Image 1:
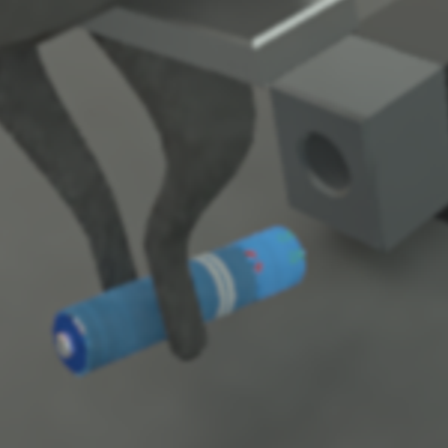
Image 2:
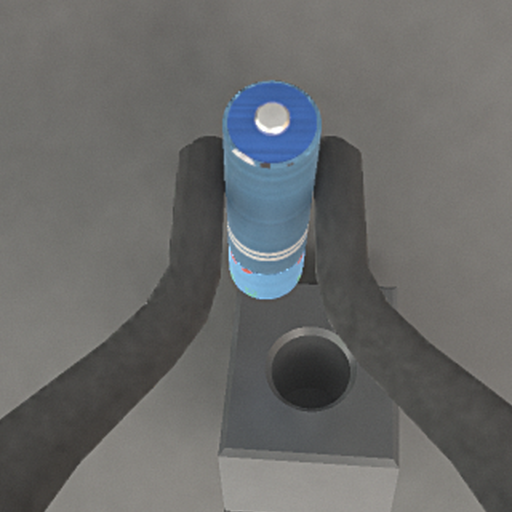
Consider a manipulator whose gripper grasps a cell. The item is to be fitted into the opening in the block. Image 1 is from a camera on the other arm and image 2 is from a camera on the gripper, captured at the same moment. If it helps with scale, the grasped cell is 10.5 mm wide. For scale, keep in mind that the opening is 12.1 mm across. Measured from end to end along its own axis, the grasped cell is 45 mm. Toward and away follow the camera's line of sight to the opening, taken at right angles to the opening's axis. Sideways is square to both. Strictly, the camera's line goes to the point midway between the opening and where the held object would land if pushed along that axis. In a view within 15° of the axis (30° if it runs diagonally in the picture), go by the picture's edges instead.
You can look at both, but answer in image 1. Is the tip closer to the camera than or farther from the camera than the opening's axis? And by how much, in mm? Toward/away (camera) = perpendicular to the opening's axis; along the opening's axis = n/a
0.9 mm closer
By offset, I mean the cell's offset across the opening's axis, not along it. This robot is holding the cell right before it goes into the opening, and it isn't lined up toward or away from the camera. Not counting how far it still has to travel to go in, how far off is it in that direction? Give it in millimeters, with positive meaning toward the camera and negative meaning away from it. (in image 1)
+0.9 mm
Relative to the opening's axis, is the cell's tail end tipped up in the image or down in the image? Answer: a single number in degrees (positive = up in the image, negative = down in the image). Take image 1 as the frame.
+11.5
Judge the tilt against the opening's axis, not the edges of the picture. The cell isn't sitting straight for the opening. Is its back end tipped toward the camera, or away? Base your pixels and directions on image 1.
Toward
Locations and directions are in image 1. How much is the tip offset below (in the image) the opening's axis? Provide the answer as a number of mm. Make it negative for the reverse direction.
+9.4
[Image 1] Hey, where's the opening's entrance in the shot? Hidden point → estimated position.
[323, 164]
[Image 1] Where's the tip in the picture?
[286, 255]
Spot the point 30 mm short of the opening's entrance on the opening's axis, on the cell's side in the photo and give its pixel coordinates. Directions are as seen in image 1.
[202, 247]
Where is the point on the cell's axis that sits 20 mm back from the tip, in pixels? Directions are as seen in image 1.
[194, 292]
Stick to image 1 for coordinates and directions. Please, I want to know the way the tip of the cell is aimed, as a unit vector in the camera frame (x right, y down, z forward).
[0.72, -0.16, 0.68]
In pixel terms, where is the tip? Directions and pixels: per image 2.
[266, 264]
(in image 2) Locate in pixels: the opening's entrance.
[310, 368]
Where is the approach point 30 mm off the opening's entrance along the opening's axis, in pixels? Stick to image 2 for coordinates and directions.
[314, 257]
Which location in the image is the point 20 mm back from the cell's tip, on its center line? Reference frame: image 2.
[268, 210]
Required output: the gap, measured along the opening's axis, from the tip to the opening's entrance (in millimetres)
17.9
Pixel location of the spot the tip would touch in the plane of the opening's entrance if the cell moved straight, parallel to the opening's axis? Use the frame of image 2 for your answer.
[267, 327]
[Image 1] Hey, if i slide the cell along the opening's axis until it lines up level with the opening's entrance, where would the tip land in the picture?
[355, 204]
